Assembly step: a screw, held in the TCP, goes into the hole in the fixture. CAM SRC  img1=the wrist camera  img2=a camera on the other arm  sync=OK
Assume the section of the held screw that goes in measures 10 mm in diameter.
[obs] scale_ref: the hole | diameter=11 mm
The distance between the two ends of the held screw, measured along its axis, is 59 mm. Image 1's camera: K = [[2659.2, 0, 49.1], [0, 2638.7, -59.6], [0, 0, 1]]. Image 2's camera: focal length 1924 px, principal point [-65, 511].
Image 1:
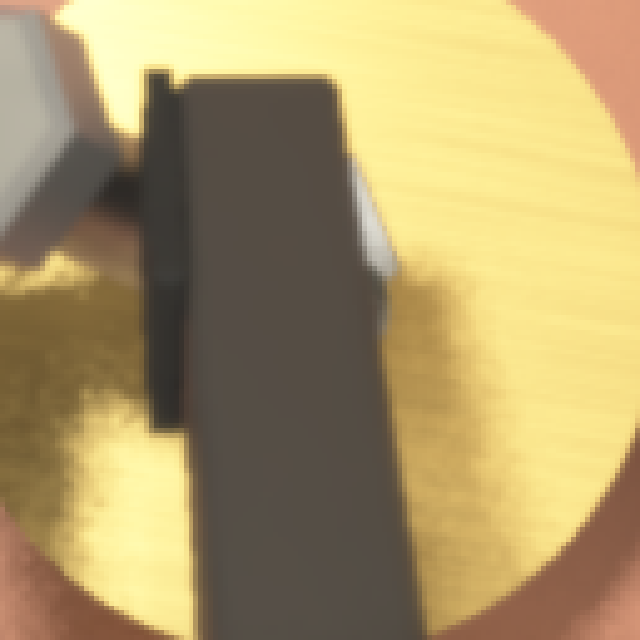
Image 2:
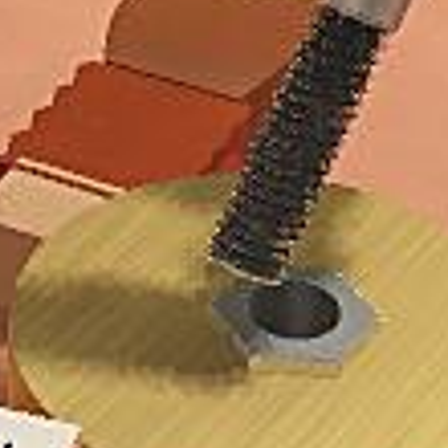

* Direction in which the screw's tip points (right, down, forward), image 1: [0.50, 0.32, 0.80]
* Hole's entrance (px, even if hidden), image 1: [280, 247]
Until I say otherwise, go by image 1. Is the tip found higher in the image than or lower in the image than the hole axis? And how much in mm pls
Lower, 5.7 mm
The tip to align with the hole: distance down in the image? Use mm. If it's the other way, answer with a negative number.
-5.7
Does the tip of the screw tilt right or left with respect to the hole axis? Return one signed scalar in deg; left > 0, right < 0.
-30
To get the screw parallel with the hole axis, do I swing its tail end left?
No
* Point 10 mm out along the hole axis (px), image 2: [303, 241]
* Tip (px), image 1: [337, 311]
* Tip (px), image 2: [242, 268]
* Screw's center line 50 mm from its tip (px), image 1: [17, 155]
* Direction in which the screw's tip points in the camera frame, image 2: [-0.35, 0.87, 0.35]
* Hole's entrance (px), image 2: [294, 309]
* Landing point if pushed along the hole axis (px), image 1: [328, 316]
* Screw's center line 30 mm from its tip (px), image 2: [354, 19]
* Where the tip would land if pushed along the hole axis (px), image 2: [236, 314]
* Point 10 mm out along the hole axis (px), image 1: [291, 237]
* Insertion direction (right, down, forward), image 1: [0.00, 0.20, 0.98]
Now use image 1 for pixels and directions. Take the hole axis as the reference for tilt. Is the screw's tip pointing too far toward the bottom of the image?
Yes
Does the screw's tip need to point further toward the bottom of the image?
No
